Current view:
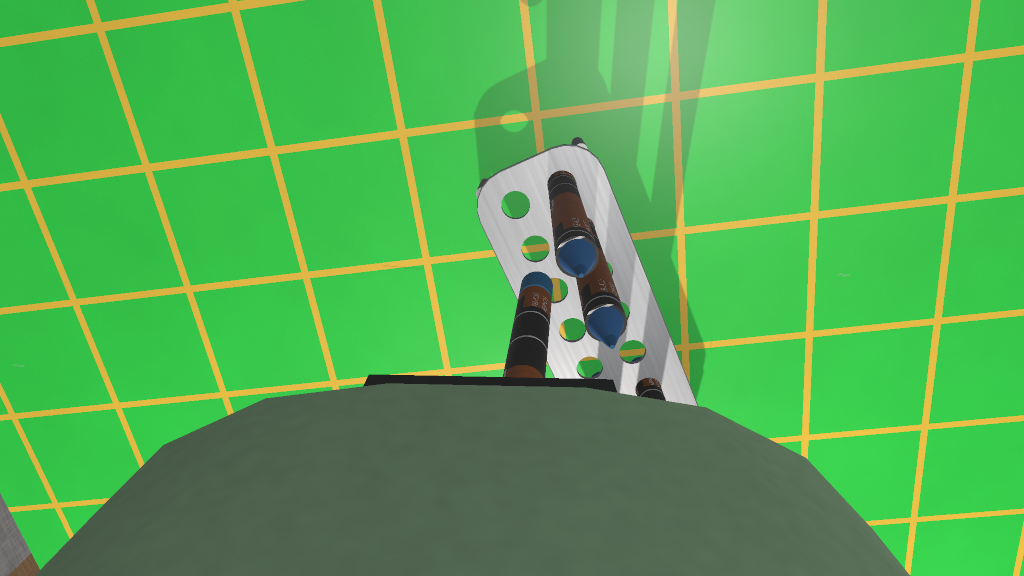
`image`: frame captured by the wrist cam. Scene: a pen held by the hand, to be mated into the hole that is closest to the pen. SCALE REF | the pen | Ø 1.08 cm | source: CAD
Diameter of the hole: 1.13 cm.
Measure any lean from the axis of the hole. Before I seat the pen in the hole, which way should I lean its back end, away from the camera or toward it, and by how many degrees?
Toward the camera, by 4 degrees.
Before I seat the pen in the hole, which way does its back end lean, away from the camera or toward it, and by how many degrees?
Away from the camera, by 4 degrees.
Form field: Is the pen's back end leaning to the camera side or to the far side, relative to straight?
The back end leans 4° to the far side.
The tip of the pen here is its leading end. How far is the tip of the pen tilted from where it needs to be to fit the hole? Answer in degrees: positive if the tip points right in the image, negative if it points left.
+4°
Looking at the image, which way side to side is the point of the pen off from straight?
Right
